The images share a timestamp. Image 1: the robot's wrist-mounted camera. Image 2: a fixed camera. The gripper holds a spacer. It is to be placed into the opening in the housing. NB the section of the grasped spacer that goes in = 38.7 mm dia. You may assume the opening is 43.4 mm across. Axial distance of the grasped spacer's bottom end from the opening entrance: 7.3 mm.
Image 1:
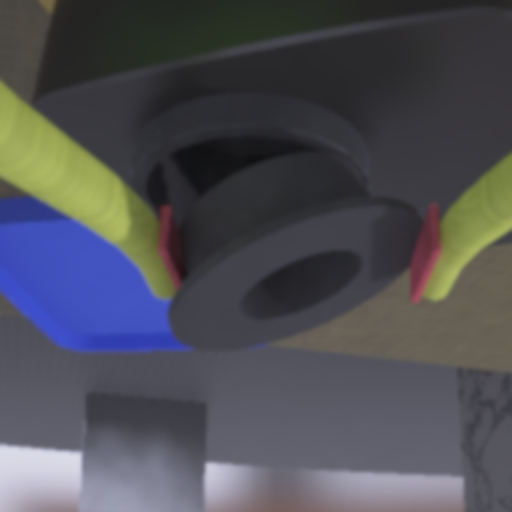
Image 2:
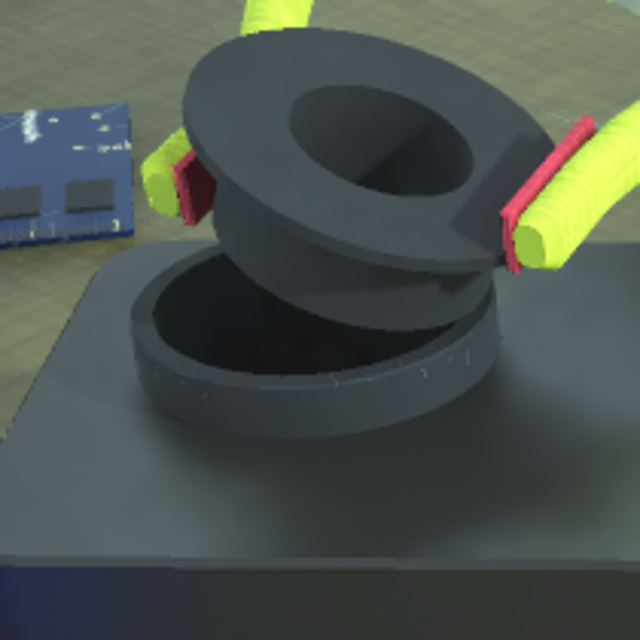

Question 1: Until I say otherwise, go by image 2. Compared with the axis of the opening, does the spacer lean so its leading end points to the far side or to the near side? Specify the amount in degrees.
11° to the far side

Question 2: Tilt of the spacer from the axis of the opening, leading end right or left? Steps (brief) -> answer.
Leading end at (353, 241)
10 mm back along its center line: (369, 182)
If it were straight, that would be at (344, 174)
The difference has a component of 24.2 px right
At about 7.48 px/mm, that's 24.2 / 7.48 = 3.2 mm
Its rear end leans asin(3.2 / 10) = 19° that way, so its leading end points left
=> Left

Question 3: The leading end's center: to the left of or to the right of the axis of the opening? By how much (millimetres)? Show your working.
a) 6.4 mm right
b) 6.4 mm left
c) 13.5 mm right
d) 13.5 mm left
Leading end at (353, 241), opening at (313, 300)
Gap along the axis ≈ 7.3 mm
Pushed straight in, it lands at (359, 289)
Its miss has a component of 46.9 px right
Scale that way ≈ 7.34 px/mm
Offset = 46.9 / 7.34 = 6.4 mm
=> a
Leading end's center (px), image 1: (270, 213)
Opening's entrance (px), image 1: (249, 194)
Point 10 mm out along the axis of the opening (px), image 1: (248, 236)
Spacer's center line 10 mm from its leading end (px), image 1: (288, 255)
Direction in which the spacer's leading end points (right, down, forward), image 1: [-0.37, -0.88, 0.29]
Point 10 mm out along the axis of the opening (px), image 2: (304, 234)
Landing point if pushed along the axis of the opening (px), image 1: (270, 181)

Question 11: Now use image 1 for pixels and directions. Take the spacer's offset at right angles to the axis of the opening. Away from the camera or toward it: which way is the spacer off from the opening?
toward

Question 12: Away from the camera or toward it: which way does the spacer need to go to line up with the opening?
away
